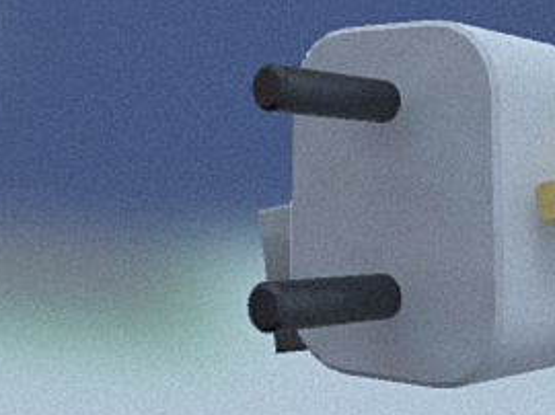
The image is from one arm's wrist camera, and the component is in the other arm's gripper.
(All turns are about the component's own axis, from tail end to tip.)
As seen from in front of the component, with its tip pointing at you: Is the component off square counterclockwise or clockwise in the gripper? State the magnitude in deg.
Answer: 10.8 deg clockwise
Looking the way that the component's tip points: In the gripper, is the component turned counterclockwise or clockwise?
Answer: Counterclockwise
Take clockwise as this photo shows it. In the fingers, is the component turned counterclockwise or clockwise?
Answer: Clockwise
